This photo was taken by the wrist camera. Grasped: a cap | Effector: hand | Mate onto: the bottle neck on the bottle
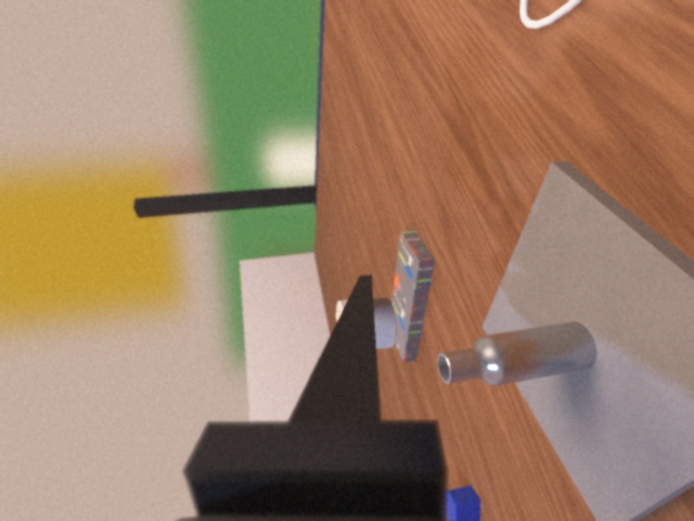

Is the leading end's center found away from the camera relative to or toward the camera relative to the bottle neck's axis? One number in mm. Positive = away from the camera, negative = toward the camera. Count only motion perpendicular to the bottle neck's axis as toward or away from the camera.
-37
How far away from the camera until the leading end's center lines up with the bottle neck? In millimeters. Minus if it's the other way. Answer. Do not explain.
+37
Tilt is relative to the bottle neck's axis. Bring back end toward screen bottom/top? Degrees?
Toward screen bottom, 3°
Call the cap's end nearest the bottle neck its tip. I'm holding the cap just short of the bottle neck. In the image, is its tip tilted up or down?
Down
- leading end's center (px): [388, 322]
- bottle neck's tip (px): [443, 368]
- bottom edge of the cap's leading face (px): [391, 347]
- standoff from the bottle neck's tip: 32 mm
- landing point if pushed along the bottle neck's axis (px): [469, 310]
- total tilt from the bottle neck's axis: 3°
